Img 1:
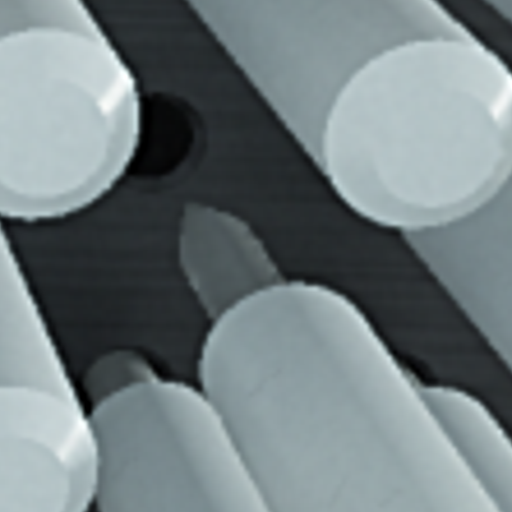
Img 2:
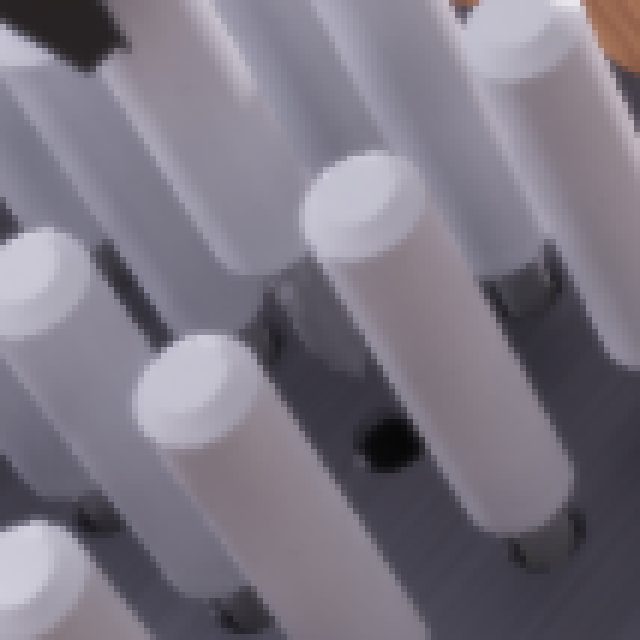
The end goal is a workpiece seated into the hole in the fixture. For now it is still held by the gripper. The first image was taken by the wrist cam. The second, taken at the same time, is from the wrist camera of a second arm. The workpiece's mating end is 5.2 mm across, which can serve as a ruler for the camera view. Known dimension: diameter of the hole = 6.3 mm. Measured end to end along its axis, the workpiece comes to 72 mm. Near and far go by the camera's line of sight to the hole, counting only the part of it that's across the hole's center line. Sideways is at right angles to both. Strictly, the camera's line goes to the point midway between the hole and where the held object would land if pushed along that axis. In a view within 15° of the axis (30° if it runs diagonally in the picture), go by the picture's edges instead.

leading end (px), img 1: (190, 206)
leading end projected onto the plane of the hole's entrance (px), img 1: (154, 151)
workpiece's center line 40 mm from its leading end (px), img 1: (357, 476)
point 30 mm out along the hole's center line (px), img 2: (286, 263)
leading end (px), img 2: (359, 378)
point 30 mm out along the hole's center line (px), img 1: (260, 309)
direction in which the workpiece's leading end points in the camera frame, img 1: [-0.01, -0.36, 0.93]
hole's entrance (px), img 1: (154, 143)
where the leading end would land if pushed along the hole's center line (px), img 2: (395, 439)
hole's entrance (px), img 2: (390, 438)
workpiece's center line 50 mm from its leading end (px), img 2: (167, 56)
